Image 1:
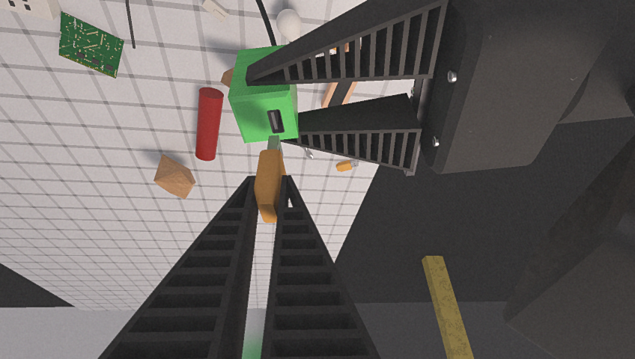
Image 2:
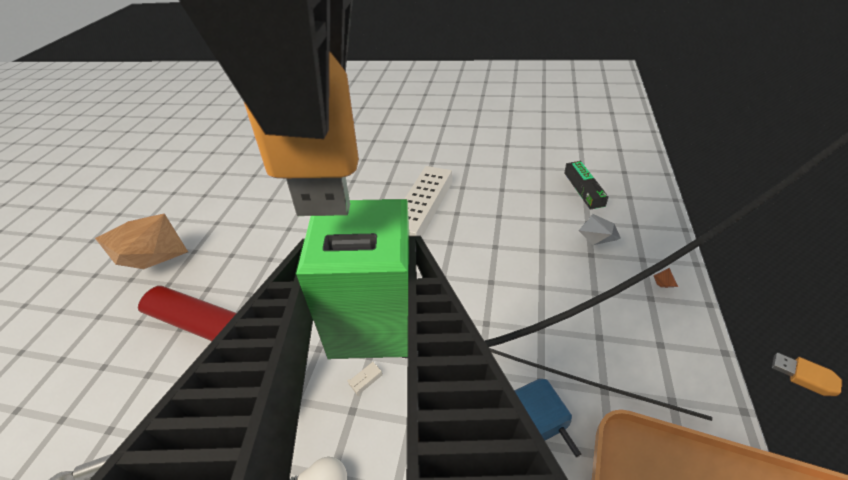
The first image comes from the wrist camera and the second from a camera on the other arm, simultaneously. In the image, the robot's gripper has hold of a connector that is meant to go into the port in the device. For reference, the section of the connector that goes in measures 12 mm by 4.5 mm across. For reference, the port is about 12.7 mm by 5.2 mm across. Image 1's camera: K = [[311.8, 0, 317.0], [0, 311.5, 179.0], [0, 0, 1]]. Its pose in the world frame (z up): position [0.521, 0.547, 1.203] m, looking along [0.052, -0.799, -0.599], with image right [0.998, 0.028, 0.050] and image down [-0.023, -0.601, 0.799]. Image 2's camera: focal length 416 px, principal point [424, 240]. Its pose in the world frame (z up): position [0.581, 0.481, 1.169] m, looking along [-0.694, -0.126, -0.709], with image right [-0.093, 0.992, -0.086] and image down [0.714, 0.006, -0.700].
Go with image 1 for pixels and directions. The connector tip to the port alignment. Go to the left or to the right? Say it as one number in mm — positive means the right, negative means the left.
-0.6
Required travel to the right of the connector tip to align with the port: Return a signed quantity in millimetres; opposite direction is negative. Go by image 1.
-0.6
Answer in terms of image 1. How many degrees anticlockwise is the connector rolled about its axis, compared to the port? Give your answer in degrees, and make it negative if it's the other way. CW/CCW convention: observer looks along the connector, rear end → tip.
-1
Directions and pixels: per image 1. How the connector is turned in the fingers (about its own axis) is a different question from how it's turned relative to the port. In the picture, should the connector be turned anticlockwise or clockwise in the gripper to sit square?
clockwise
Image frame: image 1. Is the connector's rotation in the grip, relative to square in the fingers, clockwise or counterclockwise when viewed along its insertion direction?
Counterclockwise
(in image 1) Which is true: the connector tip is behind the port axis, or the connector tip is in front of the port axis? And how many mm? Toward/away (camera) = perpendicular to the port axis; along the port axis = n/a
Behind, 4.7 mm
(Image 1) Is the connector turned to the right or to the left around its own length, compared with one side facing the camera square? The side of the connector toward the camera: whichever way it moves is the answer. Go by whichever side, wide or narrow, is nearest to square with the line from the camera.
Left
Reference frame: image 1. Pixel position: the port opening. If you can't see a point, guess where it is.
[276, 121]
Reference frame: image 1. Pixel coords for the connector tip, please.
[276, 145]
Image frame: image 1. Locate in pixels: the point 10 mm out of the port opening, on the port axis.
[275, 136]
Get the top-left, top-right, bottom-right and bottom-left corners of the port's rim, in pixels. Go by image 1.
[267, 111], [279, 109], [284, 131], [273, 133]
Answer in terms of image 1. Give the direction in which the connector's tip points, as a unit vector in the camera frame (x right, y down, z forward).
[-0.01, -0.76, 0.65]
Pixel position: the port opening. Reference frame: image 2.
[350, 242]
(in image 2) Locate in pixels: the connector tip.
[324, 210]
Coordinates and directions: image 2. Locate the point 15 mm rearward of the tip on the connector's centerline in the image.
[311, 154]
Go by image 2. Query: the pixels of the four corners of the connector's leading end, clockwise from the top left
[300, 204], [350, 204], [348, 216], [296, 217]
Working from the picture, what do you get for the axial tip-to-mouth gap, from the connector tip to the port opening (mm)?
10.4 mm
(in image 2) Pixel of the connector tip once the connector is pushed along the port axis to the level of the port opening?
[331, 241]
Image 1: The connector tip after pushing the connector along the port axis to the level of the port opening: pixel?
[277, 130]
